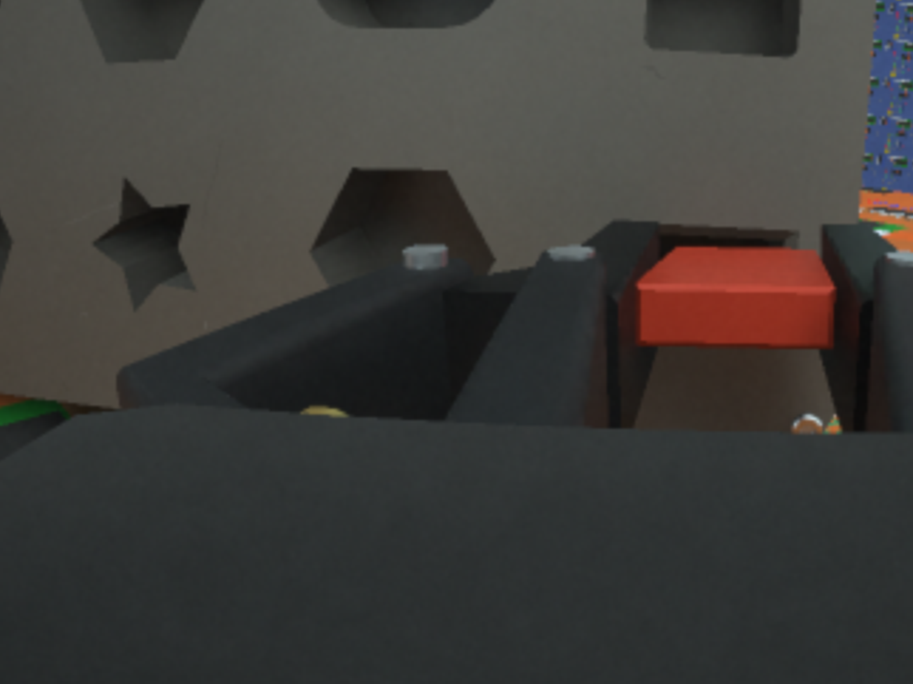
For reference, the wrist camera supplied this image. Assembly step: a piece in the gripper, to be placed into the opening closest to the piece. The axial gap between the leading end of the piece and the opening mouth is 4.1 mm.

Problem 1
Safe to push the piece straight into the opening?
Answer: Not yet. Tilt the piece's back end 6° to the right and 6° toward the bottom of the picture, pivoting on its tip. Turn it 3° clockwise, as seen from its back end. Move the piece 5.9 mm to the left. Then slide it straight in.
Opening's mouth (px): (707, 269)
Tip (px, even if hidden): (745, 269)
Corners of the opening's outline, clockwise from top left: (631, 234), (786, 242), (781, 303), (629, 296)
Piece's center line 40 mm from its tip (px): (735, 311)
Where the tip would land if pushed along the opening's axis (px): (743, 264)
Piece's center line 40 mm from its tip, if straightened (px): (771, 347)
